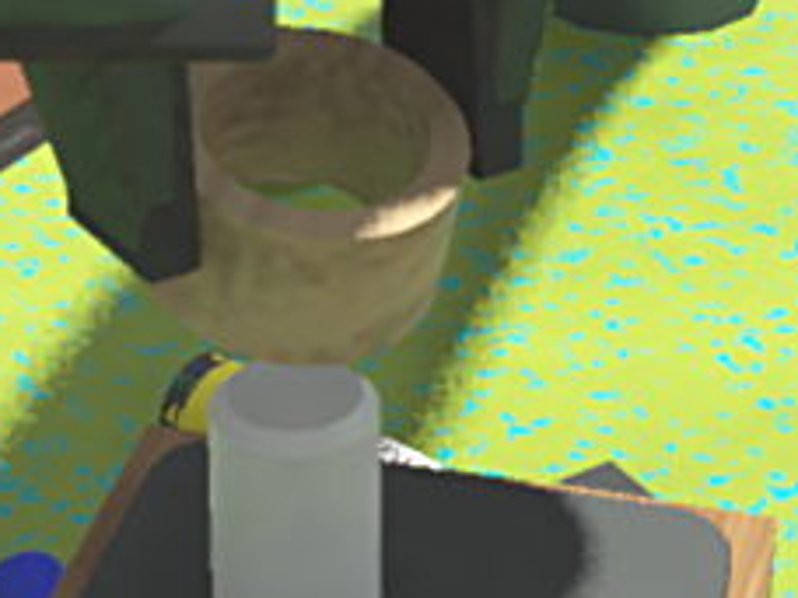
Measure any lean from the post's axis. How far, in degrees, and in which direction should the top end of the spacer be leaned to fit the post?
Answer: 9° to the left

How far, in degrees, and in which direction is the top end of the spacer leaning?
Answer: 9° to the right

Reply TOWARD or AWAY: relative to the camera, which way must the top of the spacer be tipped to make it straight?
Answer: AWAY

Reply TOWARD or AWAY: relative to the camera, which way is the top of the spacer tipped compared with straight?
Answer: TOWARD

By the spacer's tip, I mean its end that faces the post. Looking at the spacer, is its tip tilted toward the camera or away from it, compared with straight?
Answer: away

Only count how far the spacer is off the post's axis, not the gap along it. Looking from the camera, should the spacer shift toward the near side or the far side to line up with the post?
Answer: Near side
